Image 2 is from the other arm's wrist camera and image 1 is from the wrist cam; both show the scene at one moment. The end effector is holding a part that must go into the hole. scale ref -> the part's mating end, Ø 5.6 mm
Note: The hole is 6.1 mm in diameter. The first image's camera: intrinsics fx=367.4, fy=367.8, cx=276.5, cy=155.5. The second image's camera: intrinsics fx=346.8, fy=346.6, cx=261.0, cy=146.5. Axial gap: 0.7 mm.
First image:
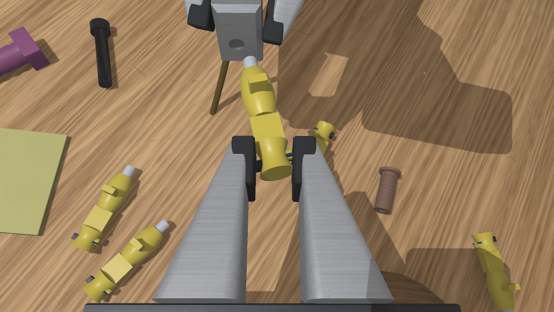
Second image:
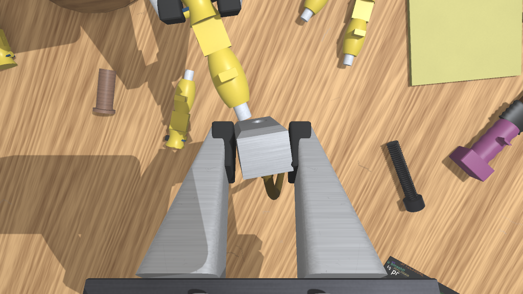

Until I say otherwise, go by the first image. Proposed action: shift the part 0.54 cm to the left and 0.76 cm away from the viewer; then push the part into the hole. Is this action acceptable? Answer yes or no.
No. That move goes the wrong way. Tilt the part's rear end 13° to the left, pivoting on its tip. Shift the part 0.54 cm to the left and 0.76 cm toward the viewer. Then guide it straight in.
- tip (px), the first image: (249, 60)
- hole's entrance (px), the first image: (236, 44)
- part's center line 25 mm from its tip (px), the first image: (262, 112)
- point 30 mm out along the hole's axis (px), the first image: (232, 111)
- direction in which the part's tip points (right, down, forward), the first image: [-0.22, -0.89, 0.41]
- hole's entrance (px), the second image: (259, 121)
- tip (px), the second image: (245, 118)
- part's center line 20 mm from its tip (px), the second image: (225, 70)
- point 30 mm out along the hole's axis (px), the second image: (246, 38)
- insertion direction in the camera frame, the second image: [0.15, 0.97, 0.22]
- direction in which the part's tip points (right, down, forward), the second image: [0.36, 0.90, 0.22]
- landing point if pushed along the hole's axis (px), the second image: (245, 120)
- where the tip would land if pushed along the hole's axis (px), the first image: (249, 58)

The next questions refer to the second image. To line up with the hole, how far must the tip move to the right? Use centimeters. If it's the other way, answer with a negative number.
0.52
